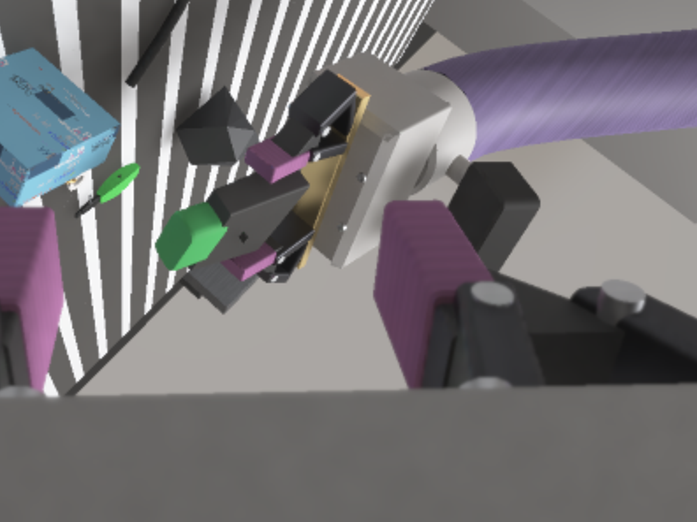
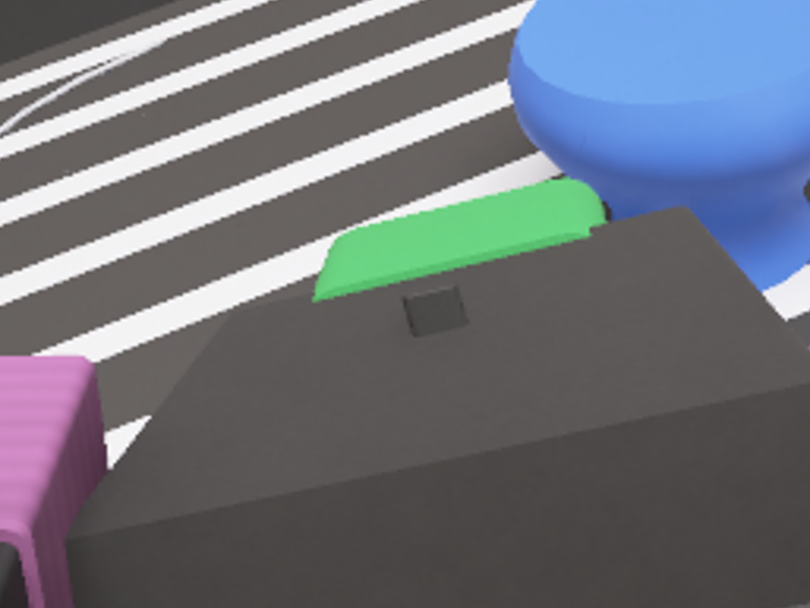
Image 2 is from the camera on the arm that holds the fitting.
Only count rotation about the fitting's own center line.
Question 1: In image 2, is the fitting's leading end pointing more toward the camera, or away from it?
away

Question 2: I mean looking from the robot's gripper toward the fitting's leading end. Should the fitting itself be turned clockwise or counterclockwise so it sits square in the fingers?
clockwise

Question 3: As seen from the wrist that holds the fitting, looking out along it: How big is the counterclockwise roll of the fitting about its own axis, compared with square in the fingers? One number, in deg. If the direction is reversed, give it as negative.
+15
